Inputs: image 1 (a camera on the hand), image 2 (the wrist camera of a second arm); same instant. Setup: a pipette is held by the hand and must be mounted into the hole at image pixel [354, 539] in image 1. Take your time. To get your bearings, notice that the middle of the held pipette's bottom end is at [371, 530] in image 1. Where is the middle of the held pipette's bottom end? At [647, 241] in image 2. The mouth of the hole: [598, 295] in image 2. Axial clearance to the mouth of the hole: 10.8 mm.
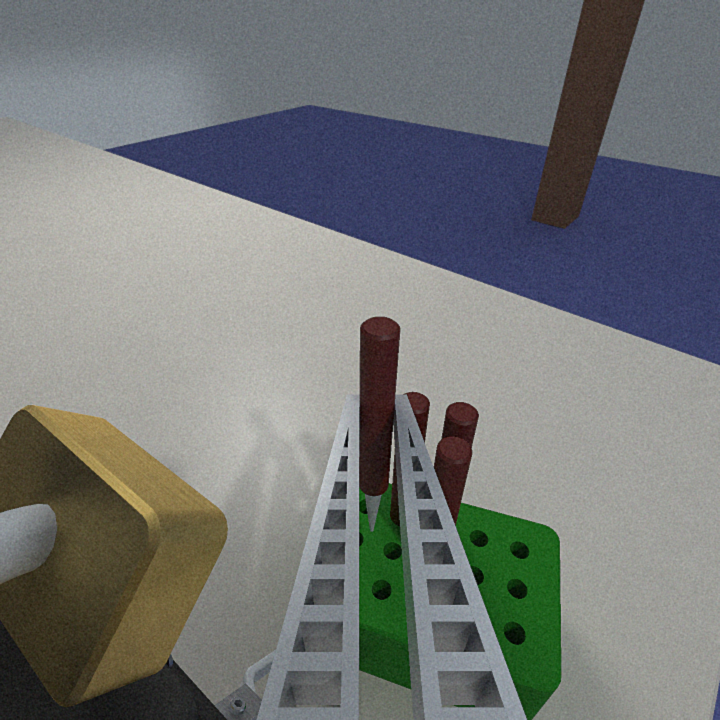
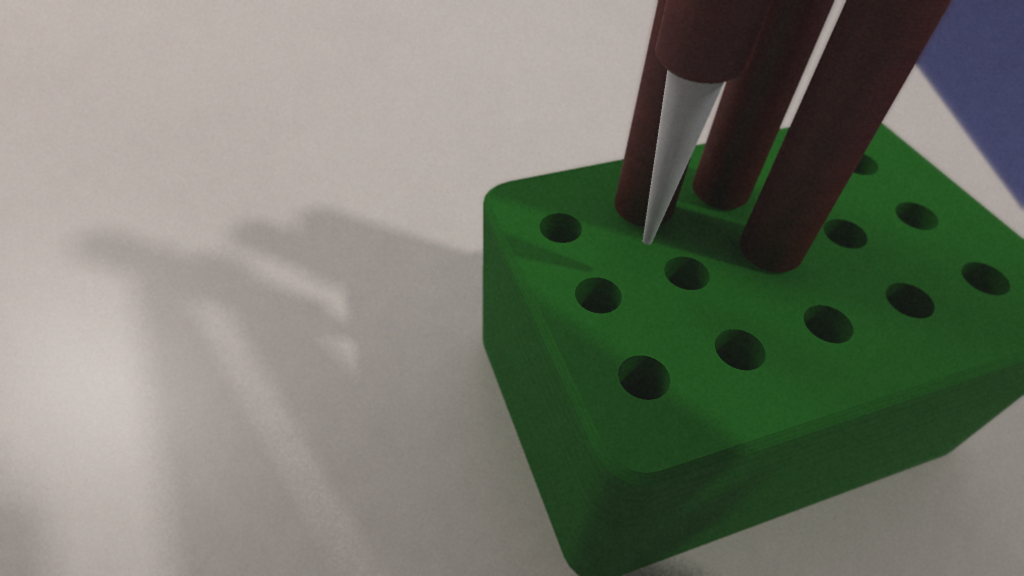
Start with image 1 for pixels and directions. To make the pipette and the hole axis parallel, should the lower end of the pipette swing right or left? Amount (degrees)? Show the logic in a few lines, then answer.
Lower end at [371, 530]
50 mm back along its center line: [374, 458]
If it were straight, that would be at [373, 458]
The difference has a component of 1.0 px right
At about 2.61 px/mm, that's 1.0 / 2.61 = 0.4 mm
Its upper end leans asin(0.4 / 50) = 0° that way
Final answer: 0°
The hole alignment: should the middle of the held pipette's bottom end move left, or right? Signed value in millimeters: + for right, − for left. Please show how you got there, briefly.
Lower end at [371, 530], hole at [354, 539]
Gap along the axis ≈ 10.8 mm
Pushed straight in, it lands at [371, 542]
Its miss has a component of 16.8 px right
Scale that way ≈ 2.14 px/mm
Offset = 16.8 / 2.14 = 7.9 mm
Final answer: -7.9
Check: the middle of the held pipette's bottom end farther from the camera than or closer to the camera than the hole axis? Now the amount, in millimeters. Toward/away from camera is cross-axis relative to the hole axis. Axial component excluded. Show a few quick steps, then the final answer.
Image 1: lower end at [371, 530], hole at [354, 539]
Image 2: lower end at [647, 241], hole at [598, 295]
Let g be the gap along the axis, d the offset away from image 1's camera, and s the offset to the right in image 1
s ≈ 7.8 mm
In image 1 it looks 3.7 mm out along the axis: 0.5 g + 0.87 d - 0.03 s = 3.7
In image 2 it looks 6.2 mm across the axis (right is positive): -0.78 d + 0.63 s = 6.2
Solving: g = 10.7 mm, d = -1.6 mm
Final answer: closer, 1.6 mm
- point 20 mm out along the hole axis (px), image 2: [616, 213]
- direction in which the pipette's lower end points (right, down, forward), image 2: [-0.04, 0.65, 0.76]
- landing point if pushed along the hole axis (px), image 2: [635, 282]
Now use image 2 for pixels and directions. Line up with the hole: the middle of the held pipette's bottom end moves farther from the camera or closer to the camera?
closer
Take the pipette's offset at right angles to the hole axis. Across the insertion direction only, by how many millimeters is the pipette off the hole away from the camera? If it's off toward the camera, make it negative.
+5.3 mm
